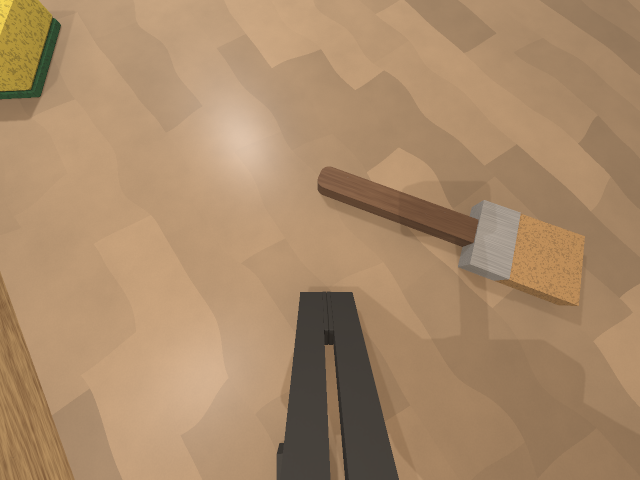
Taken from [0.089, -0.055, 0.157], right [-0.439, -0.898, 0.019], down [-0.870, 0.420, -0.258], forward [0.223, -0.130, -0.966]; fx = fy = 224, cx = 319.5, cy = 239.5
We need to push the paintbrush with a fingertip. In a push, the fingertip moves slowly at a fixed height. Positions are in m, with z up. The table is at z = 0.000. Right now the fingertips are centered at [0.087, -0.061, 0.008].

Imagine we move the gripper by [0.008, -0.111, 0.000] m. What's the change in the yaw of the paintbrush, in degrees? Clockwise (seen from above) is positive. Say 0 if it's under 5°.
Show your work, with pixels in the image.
The push goes from [326, 297] to [459, 216].
In the image, it goes mostly right.
The center of mass is at [468, 232].
The push's line passes above the center of mass.
Pushing right, above the center of mass, turns it clockwise.
Answer: 14
